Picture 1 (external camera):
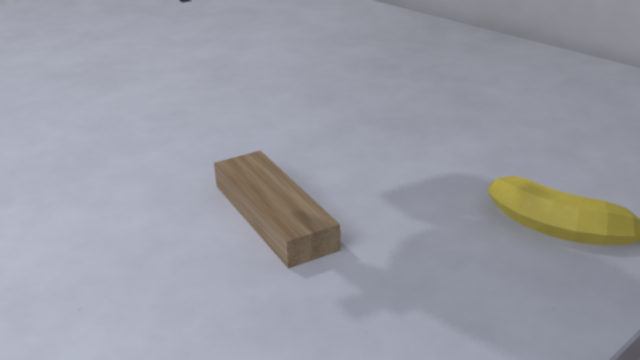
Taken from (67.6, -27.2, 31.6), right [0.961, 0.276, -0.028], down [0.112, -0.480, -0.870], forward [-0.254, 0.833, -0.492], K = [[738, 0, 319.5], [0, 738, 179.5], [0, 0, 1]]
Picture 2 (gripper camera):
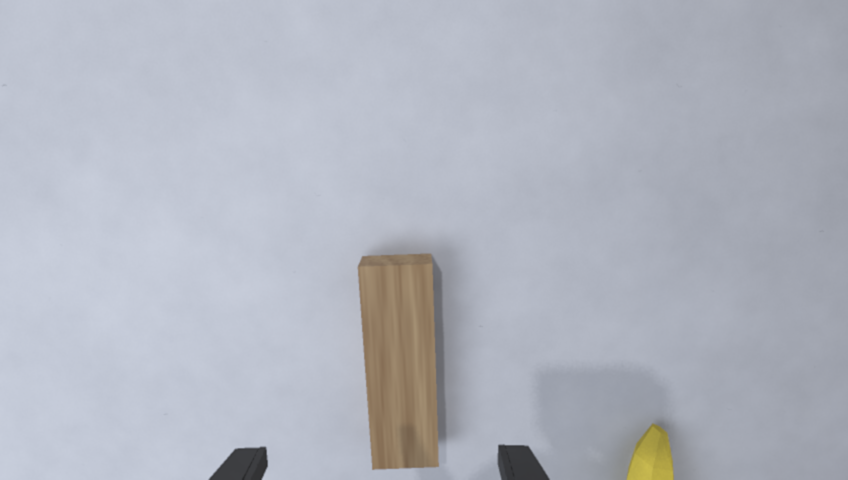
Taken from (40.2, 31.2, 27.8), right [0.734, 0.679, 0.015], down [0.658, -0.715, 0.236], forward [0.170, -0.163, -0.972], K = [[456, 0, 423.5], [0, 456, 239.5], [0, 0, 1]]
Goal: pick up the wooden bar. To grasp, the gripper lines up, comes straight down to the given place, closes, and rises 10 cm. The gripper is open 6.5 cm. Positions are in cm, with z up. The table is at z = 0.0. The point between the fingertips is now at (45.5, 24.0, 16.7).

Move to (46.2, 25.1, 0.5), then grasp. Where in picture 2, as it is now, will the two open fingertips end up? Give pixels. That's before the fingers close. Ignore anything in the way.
(368, 270) and (472, 270)

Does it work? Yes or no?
No

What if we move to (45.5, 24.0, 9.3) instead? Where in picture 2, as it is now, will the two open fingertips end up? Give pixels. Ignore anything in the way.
(321, 339) and (468, 338)

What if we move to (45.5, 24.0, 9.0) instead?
(322, 336) and (468, 335)
